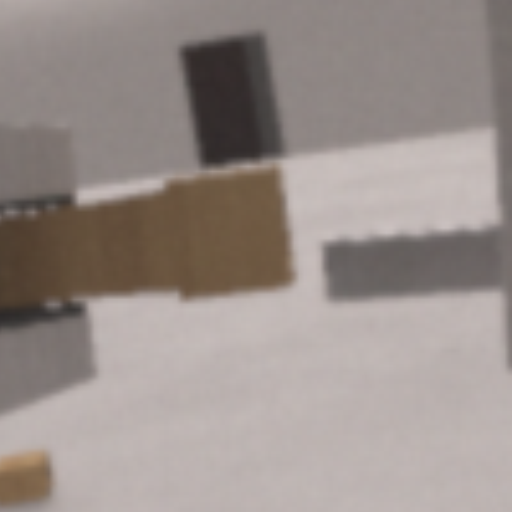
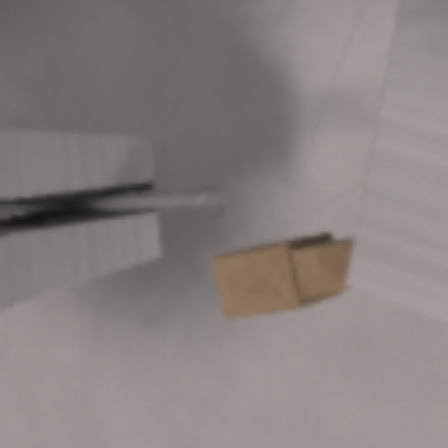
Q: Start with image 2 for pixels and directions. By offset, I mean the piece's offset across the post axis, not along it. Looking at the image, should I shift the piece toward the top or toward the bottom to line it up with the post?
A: Shift it toward the top of the image.
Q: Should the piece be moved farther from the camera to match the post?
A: Yes
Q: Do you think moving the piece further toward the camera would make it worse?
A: Yes
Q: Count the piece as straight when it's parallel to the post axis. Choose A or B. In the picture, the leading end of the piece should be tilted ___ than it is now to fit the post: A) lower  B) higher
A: B
